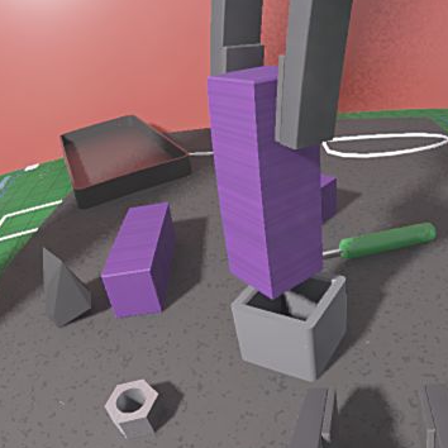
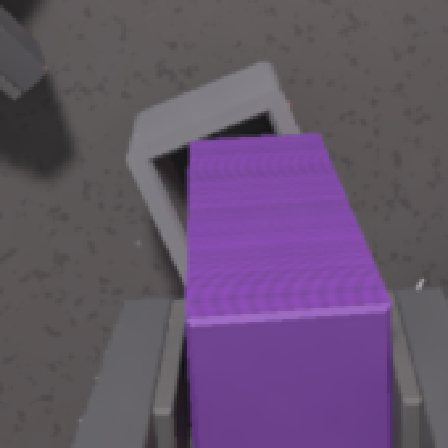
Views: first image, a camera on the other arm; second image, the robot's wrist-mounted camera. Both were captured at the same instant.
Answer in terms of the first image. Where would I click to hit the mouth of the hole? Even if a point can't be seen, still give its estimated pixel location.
(289, 291)

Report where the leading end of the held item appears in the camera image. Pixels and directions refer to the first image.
(276, 272)

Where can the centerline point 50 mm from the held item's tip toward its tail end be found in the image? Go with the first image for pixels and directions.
(265, 147)

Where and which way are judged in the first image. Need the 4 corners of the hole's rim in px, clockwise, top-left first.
(276, 267), (332, 280), (304, 319), (244, 302)

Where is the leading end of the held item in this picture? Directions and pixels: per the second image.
(257, 196)

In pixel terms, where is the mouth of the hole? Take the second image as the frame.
(234, 193)

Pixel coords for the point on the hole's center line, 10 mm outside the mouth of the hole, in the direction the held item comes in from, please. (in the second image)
(236, 210)

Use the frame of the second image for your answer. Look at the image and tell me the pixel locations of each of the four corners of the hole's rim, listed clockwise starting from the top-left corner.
(152, 163), (268, 114), (314, 222), (201, 270)

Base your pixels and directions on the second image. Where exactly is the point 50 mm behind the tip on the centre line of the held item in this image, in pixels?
(277, 312)

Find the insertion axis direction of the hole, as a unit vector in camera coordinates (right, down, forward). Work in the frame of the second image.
[-0.09, -0.21, 0.97]

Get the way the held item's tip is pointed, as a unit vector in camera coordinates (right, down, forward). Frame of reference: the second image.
[-0.09, -0.21, 0.97]

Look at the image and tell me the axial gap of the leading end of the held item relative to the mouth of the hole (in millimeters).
8.2 mm

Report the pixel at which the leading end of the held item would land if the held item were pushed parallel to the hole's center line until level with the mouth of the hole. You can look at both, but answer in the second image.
(254, 182)

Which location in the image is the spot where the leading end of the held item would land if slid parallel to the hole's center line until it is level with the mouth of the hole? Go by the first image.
(278, 289)

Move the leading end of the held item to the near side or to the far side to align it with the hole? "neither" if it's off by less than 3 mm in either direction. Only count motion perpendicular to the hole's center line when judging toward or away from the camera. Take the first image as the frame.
neither

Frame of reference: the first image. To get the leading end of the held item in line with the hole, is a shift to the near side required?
yes

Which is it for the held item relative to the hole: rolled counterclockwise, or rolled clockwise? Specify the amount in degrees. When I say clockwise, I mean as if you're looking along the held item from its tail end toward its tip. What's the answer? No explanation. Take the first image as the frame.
clockwise, 20°

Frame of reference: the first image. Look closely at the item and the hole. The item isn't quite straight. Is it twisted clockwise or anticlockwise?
clockwise
